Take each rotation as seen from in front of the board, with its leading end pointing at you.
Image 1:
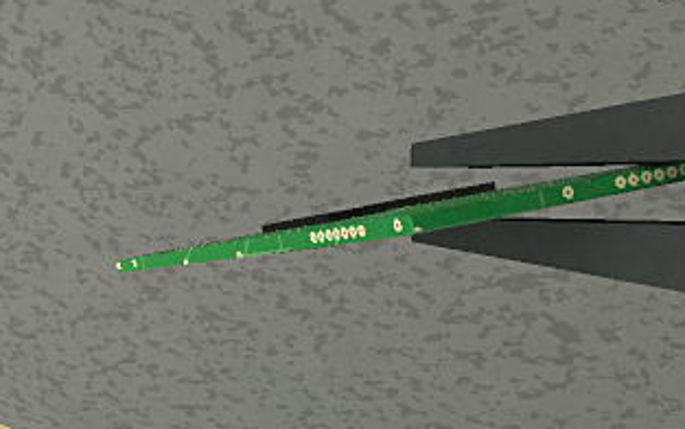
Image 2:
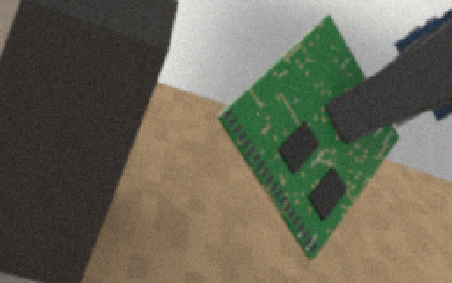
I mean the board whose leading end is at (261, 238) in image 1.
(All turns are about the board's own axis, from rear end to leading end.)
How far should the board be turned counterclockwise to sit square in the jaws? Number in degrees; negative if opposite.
10
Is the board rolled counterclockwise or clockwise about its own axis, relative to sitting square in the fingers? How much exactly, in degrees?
10° clockwise
